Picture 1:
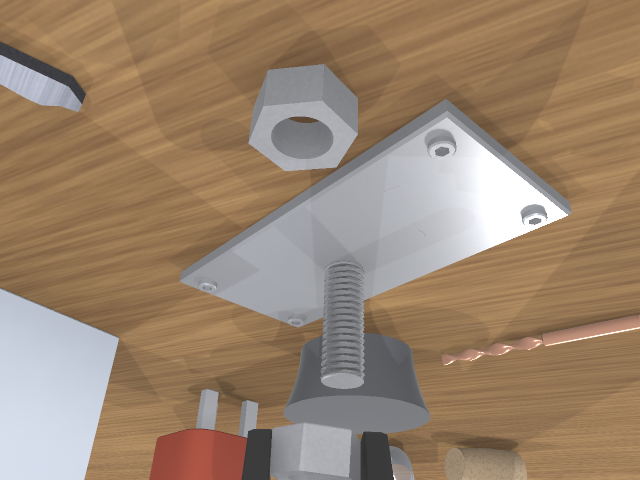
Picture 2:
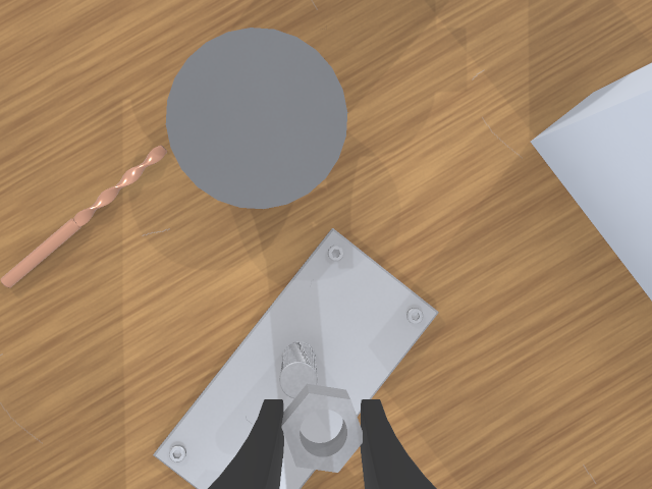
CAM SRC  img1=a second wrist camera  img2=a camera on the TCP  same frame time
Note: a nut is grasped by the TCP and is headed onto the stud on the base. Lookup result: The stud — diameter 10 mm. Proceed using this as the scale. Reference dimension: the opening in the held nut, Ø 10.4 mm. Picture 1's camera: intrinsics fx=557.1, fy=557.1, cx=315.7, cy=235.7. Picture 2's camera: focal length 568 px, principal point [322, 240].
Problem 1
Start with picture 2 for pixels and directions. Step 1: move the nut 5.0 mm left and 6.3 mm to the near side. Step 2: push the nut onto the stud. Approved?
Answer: Not yet. Swing the nut's rear end 3 degrees left, pivoting on its leading end. Then make that move, and guide it straight on.
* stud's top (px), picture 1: [342, 382]
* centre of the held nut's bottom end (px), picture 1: [318, 434]
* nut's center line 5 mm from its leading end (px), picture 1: [315, 460]
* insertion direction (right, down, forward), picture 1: [0.04, -0.84, 0.53]
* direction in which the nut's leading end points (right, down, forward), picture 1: [0.09, -0.84, 0.53]
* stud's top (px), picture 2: [298, 380]
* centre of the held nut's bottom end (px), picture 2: [320, 420]
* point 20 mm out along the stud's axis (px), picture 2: [297, 403]
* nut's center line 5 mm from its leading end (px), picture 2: [322, 427]
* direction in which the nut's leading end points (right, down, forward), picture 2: [-0.08, 0.00, 1.00]
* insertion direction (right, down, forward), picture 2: [-0.03, 0.00, 1.00]
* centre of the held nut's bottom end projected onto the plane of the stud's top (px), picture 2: [319, 404]
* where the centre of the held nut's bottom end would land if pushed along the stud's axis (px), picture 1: [320, 372]

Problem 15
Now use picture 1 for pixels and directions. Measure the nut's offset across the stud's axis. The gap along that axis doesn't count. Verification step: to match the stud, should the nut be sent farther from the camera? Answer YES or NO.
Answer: YES

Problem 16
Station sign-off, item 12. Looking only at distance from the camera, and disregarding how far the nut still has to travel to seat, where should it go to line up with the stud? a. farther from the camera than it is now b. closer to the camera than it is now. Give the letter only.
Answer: a
